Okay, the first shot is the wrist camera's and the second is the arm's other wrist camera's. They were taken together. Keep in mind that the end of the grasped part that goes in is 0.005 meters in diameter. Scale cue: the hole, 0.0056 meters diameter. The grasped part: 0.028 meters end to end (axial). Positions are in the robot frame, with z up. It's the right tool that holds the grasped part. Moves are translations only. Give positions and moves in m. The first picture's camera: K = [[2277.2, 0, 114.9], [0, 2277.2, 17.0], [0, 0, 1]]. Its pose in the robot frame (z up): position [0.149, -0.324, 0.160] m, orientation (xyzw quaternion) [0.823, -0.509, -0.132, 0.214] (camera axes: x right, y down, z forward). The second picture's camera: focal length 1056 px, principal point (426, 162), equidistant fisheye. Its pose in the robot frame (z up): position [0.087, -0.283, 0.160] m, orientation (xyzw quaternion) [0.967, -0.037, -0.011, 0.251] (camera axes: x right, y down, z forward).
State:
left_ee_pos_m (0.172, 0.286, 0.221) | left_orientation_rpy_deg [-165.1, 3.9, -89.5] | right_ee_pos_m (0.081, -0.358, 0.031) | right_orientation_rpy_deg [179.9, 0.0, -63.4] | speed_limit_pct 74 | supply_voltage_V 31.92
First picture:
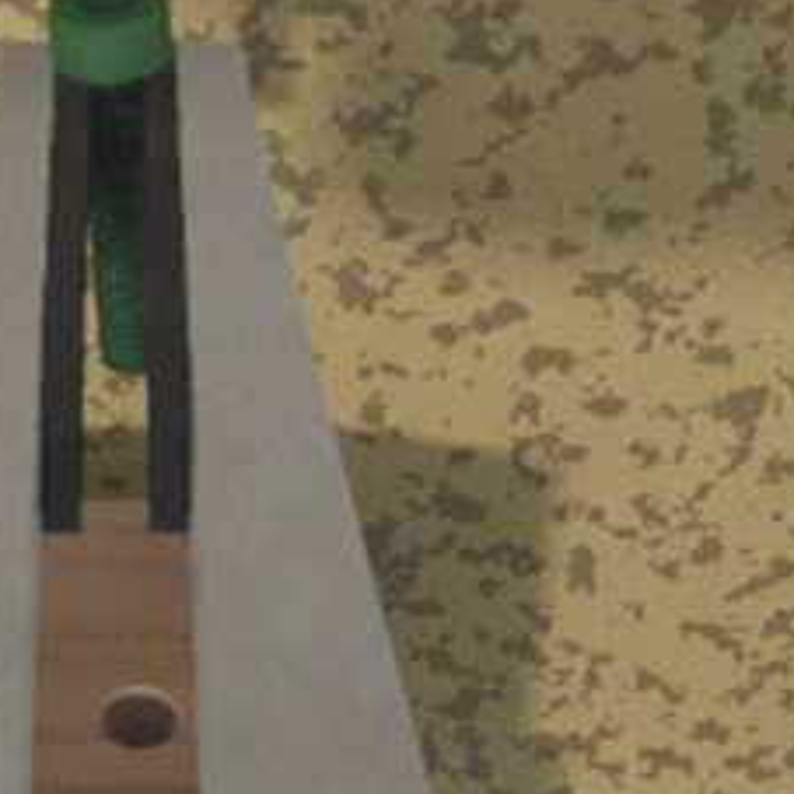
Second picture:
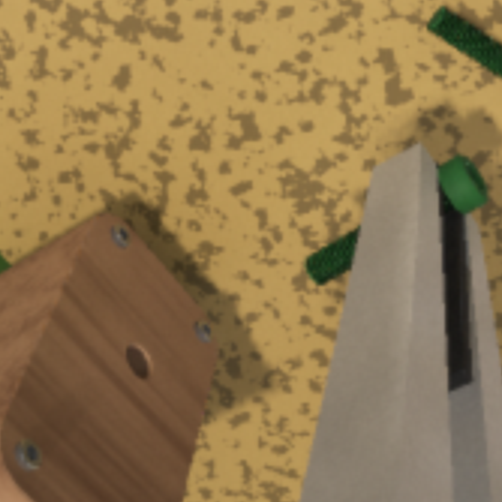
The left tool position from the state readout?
(0.172, 0.286, 0.221)
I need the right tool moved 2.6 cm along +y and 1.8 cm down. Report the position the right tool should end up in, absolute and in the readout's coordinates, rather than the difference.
(0.081, -0.332, 0.013)
